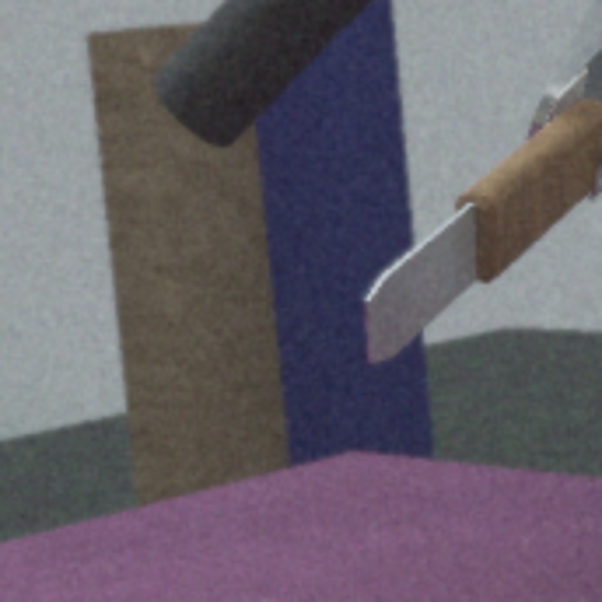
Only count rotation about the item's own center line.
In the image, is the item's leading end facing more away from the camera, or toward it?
toward
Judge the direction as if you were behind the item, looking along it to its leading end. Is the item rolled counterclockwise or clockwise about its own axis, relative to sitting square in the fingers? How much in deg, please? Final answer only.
clockwise, 16.5 degrees
